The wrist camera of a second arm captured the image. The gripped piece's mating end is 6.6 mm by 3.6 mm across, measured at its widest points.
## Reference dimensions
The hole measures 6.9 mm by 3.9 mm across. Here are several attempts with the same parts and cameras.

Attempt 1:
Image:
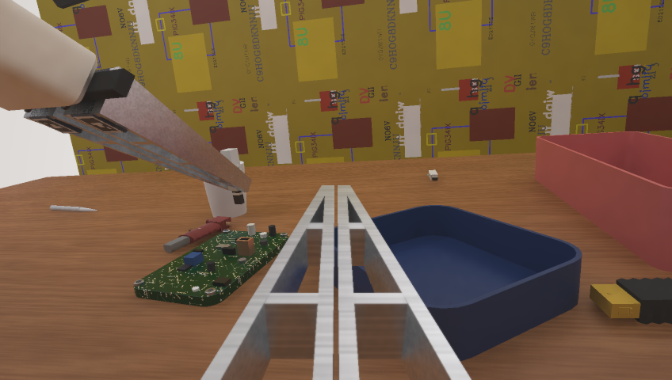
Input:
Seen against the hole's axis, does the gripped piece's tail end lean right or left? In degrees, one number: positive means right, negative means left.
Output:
-3.0
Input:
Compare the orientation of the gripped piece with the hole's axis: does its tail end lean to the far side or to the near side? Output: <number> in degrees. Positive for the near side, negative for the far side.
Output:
+1.5
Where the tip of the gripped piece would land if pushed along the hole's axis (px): (244, 238)

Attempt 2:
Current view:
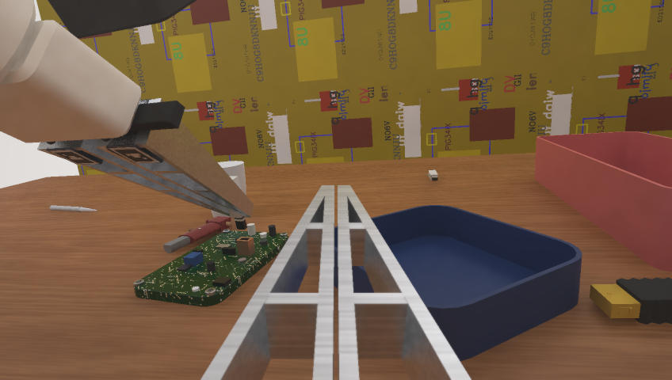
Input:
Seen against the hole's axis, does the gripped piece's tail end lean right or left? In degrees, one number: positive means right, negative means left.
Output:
-4.9
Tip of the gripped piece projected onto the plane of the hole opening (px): (243, 239)

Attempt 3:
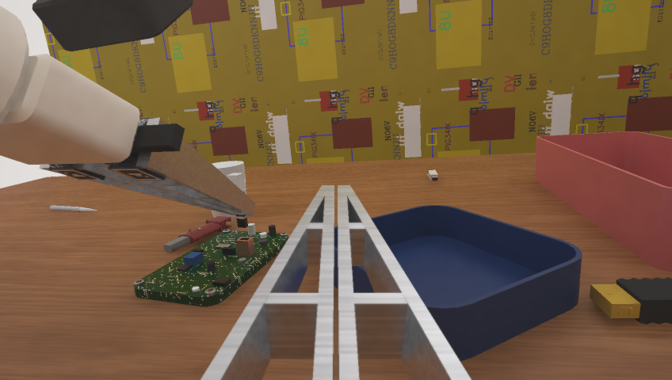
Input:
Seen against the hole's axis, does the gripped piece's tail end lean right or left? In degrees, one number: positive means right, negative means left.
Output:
0.0
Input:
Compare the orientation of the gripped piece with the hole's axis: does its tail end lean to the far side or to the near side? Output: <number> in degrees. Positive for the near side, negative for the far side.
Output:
0.0
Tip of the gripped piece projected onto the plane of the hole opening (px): (244, 238)

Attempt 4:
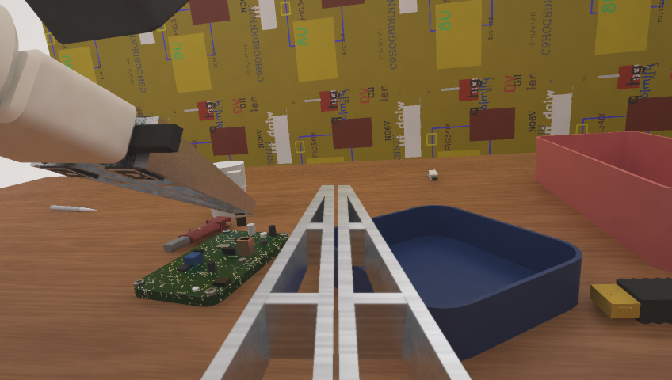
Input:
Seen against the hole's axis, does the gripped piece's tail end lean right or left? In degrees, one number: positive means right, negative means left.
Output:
0.0
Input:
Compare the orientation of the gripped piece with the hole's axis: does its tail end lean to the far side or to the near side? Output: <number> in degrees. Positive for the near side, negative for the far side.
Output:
0.0
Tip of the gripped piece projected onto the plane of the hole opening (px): (244, 241)

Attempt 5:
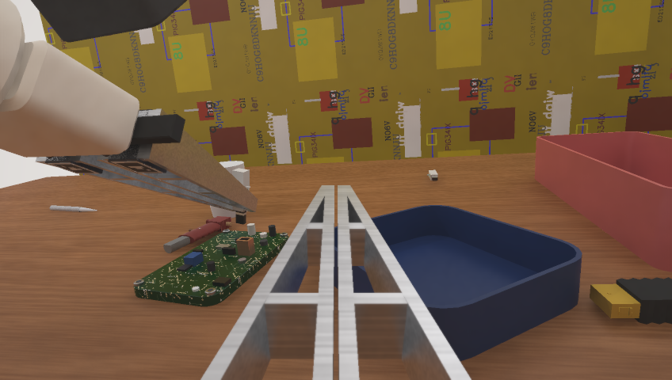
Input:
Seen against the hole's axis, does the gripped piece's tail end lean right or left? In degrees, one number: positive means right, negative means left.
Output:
+7.5
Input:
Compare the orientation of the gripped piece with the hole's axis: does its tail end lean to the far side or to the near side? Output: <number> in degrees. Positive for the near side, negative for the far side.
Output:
+6.0
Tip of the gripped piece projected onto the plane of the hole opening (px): (243, 240)

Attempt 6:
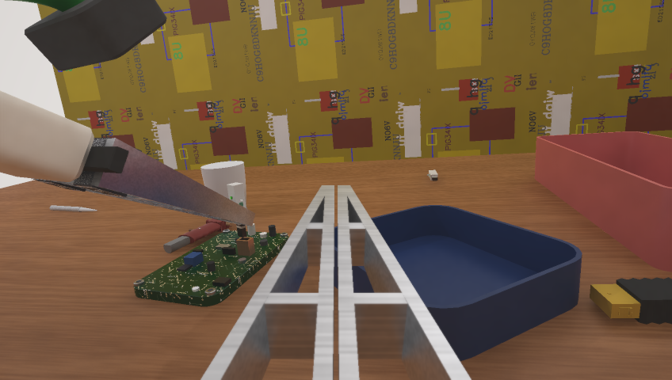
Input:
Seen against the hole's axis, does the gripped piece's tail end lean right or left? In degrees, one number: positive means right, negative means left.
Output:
0.0
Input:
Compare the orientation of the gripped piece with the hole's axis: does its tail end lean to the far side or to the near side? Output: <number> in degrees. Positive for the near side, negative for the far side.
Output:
0.0
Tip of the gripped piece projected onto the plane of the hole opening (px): (242, 239)

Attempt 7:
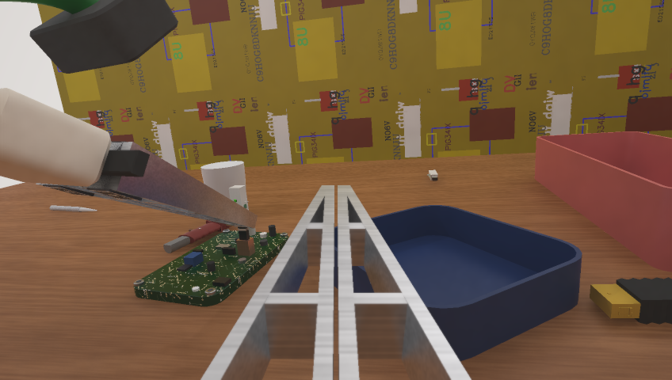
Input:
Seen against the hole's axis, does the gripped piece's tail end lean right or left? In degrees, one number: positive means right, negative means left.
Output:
-0.1
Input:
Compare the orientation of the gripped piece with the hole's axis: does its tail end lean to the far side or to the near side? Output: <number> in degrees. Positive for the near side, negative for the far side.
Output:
+0.1
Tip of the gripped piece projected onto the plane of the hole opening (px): (244, 238)

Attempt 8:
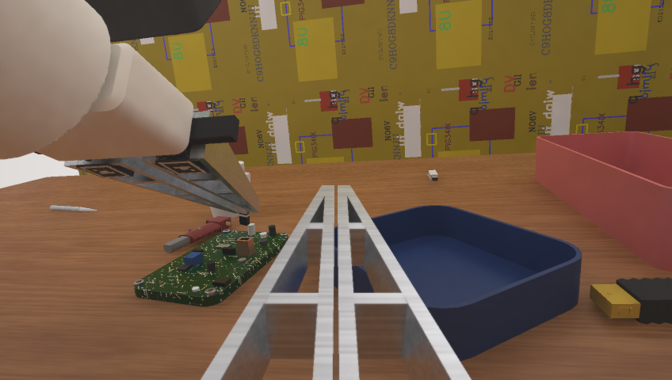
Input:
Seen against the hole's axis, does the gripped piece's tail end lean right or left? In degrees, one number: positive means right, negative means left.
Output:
+4.1
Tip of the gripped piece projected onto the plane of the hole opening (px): (246, 237)
